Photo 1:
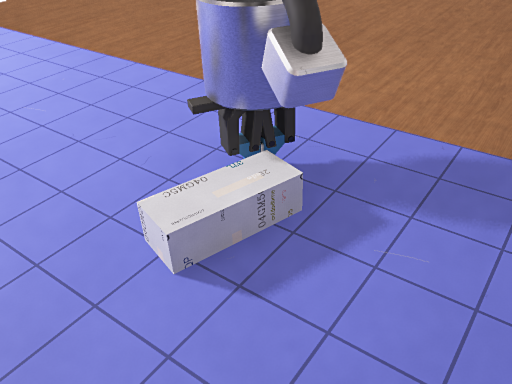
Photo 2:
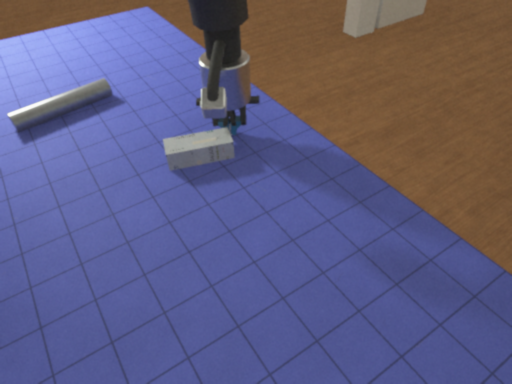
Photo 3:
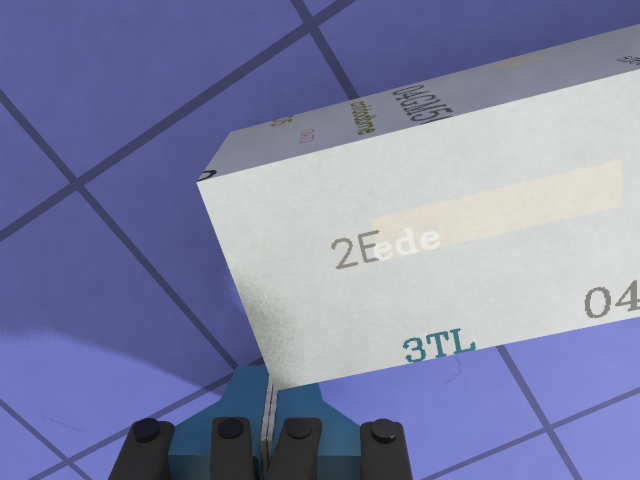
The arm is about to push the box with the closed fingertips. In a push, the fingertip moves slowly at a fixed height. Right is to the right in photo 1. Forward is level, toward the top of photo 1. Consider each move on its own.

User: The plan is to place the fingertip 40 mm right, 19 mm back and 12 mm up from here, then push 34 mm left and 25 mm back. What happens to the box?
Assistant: It slides along with almost no turn.

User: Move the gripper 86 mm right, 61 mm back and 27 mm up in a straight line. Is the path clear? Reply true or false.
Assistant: false

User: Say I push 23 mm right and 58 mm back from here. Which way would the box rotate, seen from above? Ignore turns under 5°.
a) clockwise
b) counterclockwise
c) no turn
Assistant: a

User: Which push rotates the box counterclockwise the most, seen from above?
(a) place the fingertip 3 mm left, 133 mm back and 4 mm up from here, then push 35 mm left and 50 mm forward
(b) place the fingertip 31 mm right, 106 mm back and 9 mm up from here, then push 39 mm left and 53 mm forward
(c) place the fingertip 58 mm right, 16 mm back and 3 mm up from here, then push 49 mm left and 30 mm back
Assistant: (b)

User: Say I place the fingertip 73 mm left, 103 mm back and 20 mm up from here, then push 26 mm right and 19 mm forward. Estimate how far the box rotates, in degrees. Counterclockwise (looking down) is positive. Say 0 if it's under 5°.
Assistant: 0

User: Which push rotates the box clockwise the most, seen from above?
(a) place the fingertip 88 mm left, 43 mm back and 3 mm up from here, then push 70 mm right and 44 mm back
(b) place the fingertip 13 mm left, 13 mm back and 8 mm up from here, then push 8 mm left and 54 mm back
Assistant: (b)
